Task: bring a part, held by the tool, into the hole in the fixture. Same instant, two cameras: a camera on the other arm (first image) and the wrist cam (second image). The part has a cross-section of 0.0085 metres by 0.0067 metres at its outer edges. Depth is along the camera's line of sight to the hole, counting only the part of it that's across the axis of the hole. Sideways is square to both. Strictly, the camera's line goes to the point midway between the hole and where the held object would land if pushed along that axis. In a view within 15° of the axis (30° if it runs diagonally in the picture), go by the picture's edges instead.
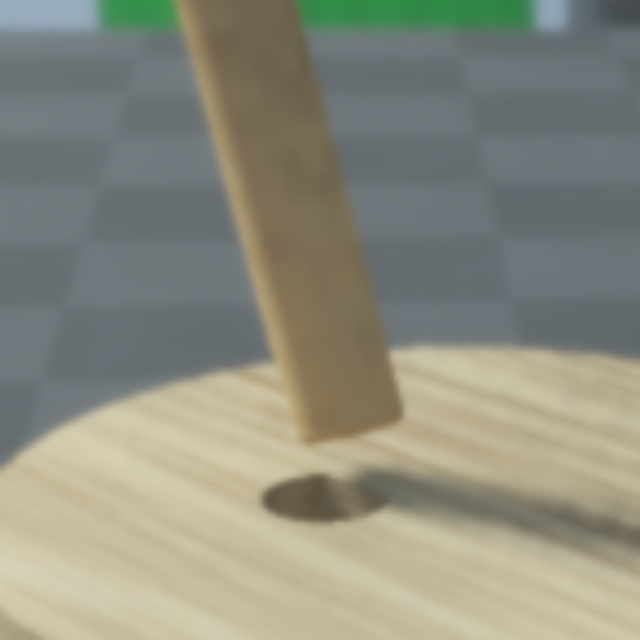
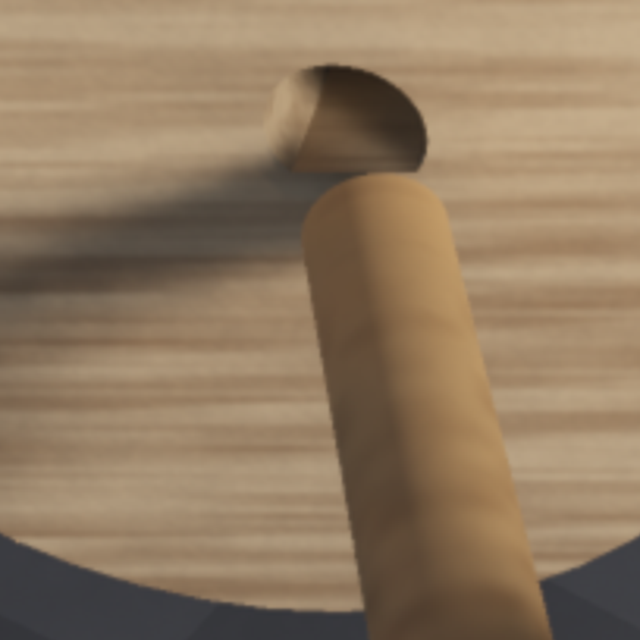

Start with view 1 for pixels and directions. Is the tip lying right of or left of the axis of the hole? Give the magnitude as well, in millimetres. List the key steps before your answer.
Tip at (354, 430), hole at (326, 497)
Gap along the axis ≈ 3.6 mm
Pushed straight in, it lands at (356, 475)
Its miss has a component of 31.6 px right
Scale that way ≈ 13.58 px/mm
Offset = 31.6 / 13.58 = 2.3 mm
Answer: 2.3 mm right
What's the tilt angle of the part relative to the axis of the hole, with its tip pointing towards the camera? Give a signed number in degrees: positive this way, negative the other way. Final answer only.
14
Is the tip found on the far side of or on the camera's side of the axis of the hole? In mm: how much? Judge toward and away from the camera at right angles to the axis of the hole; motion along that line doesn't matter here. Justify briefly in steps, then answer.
View 1: tip at (354, 430), hole at (326, 497)
View 2: tip at (374, 228), hole at (345, 131)
Let g be the gap along the axis, d the offset away from view 1's camera, and s the offset to the right in view 1
s ≈ 2.3 mm
In view 1 it looks 4.9 mm out along the axis: 0.93 g + 0.38 d = 4.9
In view 2 it looks 3.4 mm across the axis (right is positive): 0.97 d - 0.25 s = 3.4
Solving: g = 3.6 mm, d = 4.1 mm
Answer: 4.1 mm to the far side
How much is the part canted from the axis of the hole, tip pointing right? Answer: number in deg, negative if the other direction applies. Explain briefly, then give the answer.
Tip at (354, 430)
30 mm back along its center line: (243, 20)
If it were straight, that would be at (334, 19)
The difference has a component of 91.7 px left
At about 14.51 px/mm, that's 91.7 / 14.51 = 6.3 mm
Its back end leans asin(6.3 / 30) = 12° that way, so its tip points right
Answer: 12
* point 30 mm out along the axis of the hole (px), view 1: (303, 86)
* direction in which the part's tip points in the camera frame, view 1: [0.22, 0.94, 0.28]
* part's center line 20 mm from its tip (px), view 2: (421, 449)
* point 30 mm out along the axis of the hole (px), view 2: (217, 493)
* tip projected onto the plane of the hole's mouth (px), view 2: (386, 190)
